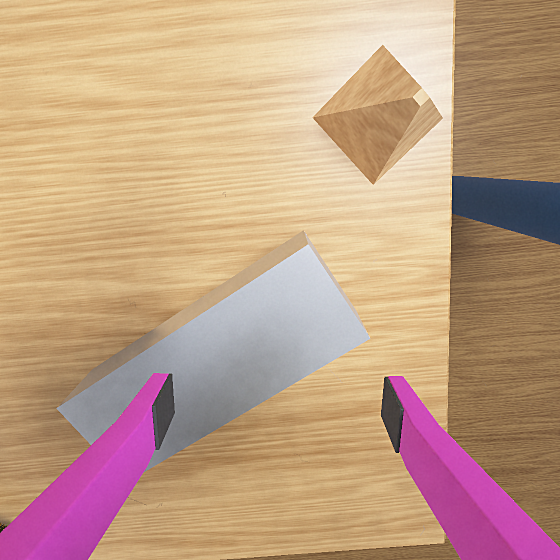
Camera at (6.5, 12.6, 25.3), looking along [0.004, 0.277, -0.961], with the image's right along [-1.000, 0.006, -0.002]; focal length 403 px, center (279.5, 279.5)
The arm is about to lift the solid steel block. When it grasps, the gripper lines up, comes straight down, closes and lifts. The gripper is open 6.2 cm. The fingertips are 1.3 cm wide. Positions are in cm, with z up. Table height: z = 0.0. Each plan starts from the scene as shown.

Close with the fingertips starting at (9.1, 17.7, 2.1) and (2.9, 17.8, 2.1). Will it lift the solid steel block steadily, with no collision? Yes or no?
No

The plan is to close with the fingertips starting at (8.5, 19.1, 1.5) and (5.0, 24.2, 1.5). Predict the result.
A finger hits the solid steel block on the way in.

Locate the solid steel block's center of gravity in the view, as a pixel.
(215, 355)
